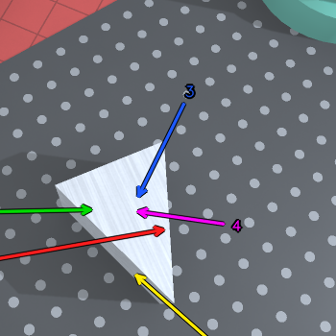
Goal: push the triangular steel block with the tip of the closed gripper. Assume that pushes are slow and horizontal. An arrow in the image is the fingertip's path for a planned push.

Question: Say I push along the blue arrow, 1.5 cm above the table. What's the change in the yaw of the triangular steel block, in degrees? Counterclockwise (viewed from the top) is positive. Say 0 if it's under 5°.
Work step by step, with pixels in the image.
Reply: The push goes from [183, 104] to [138, 195].
In the image, it goes mostly down.
The center of mass is at [127, 216].
The push's line passes through the center of mass.
Pushing down, through the center of mass, slides it with almost no turn.
Answer: 0
